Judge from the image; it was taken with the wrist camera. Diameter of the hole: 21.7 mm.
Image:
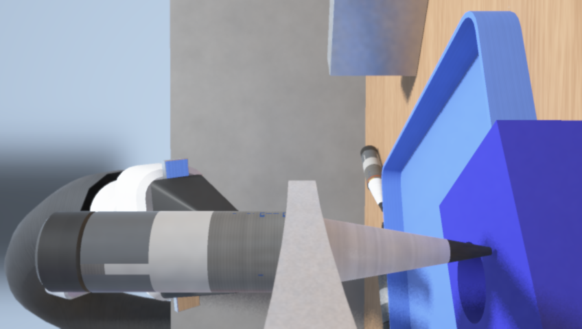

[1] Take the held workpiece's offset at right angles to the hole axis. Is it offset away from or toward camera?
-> Toward

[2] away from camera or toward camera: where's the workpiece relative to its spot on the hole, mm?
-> toward camera, 19.0 mm

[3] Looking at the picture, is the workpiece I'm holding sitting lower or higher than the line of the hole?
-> higher
